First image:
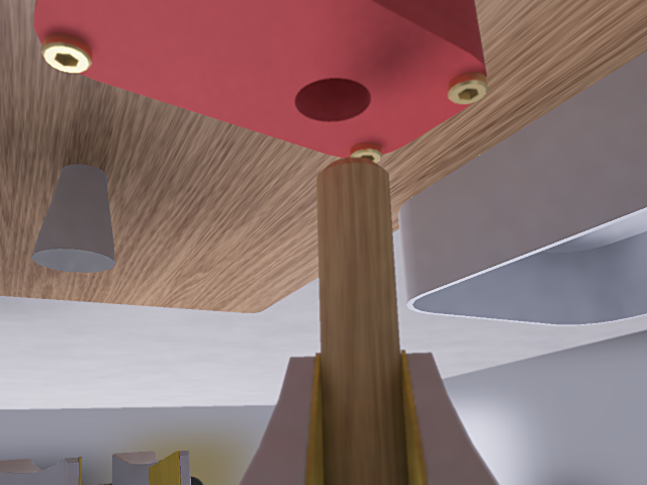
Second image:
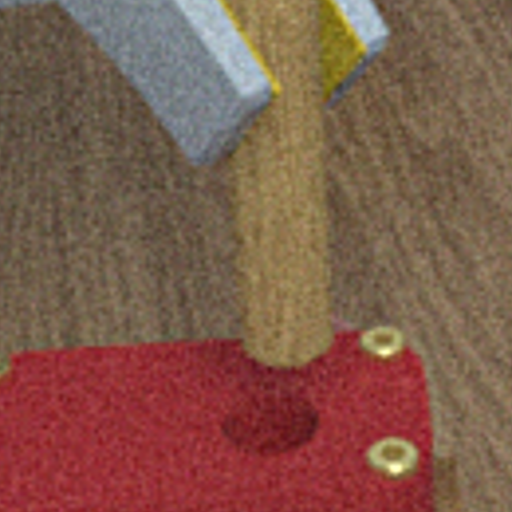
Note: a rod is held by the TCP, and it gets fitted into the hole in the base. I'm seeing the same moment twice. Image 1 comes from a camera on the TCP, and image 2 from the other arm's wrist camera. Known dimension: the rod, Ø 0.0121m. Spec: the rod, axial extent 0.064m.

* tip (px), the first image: [352, 167]
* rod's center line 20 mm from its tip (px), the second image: [278, 217]
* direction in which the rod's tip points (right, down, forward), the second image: [0.07, 0.80, 0.60]
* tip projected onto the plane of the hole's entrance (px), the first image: [348, 106]
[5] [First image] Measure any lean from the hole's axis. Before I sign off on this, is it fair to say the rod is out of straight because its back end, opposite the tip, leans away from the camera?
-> Yes
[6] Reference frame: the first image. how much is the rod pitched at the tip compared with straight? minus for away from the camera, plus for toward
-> +3°
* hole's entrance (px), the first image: [332, 101]
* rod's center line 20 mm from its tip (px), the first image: [357, 284]
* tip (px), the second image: [287, 348]
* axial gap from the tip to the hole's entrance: 11.9 mm
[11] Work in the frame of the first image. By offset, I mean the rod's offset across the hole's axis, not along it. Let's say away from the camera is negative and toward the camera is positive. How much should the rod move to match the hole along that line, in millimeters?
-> +1.9 mm
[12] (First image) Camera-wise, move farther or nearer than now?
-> Nearer
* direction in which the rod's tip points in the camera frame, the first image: [-0.03, -0.96, 0.29]
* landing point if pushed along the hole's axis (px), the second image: [294, 422]
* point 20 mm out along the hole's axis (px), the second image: [258, 298]
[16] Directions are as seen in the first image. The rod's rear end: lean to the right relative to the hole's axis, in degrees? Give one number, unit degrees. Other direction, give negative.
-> -1
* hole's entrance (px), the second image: [270, 424]
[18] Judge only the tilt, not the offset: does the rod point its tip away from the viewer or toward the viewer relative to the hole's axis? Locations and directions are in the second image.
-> away
